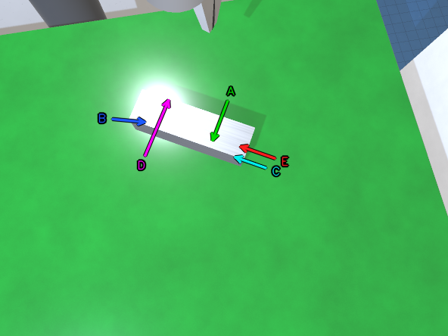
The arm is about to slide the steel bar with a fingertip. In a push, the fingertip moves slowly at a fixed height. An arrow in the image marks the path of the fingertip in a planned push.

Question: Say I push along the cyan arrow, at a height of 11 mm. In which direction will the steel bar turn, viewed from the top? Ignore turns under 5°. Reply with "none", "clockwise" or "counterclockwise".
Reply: none
